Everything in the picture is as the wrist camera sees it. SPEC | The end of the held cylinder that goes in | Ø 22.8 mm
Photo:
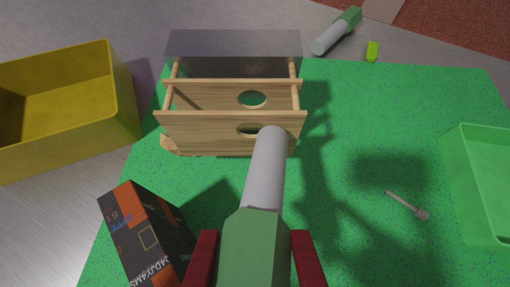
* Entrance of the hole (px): (251, 130)
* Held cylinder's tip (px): (272, 137)
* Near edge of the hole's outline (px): (250, 121)
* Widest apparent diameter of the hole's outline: 32 px
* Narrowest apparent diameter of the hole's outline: 16 px
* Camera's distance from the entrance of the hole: 15.7 cm
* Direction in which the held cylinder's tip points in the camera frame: [0.17, -0.66, 0.74]
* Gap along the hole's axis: 5.8 mm
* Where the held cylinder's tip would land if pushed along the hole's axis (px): (272, 131)
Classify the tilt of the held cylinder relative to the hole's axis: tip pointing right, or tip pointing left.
Right
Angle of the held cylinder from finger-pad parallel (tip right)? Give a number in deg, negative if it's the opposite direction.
10
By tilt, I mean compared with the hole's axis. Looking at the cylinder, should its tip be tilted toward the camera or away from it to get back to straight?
toward
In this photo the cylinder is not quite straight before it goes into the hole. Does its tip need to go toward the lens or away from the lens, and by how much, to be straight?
Toward the lens, 21°
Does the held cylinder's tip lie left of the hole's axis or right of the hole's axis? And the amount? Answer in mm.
15.4 mm right
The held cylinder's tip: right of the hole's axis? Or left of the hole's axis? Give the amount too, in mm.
15.4 mm right
